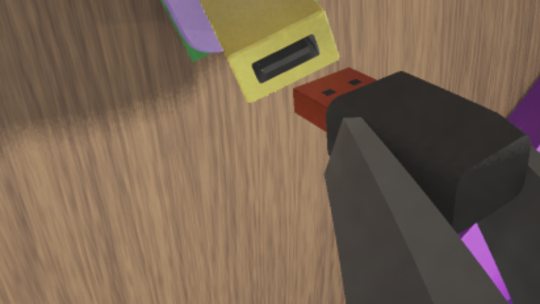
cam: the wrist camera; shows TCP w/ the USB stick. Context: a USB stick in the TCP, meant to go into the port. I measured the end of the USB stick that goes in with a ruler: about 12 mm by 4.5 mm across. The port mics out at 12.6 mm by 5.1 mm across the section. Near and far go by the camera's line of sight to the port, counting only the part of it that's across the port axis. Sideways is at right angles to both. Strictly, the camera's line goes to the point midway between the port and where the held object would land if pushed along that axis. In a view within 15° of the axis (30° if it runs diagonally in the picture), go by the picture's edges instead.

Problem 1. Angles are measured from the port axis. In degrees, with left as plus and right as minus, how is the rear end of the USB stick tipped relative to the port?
-19.2°
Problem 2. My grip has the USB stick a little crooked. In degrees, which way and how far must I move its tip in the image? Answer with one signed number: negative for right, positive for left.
-19.2°
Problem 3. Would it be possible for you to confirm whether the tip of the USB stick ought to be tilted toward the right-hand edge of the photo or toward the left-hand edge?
It ought to be tilted toward the right-hand edge.
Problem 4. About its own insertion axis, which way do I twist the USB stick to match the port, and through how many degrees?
Counterclockwise, through 18.4 degrees.
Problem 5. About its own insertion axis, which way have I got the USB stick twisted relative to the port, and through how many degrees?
Clockwise, through 18.4 degrees.
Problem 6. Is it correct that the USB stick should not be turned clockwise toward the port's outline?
Yes
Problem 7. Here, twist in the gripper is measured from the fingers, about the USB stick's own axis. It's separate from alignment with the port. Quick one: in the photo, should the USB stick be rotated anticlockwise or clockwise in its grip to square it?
It should be rotated clockwise in its grip.
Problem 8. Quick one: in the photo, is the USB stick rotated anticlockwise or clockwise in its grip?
It's rotated anticlockwise in its grip.
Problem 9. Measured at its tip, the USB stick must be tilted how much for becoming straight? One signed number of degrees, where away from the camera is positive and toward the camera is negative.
-5.4°
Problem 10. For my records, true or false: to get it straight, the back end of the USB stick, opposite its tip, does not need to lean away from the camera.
False
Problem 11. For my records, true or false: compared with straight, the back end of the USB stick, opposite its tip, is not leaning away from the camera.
True
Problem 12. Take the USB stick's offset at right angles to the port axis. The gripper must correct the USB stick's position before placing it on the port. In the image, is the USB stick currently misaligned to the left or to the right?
To the right
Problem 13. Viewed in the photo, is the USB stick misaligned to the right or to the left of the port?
Right
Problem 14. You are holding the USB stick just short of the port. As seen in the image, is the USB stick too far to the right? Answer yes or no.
Yes
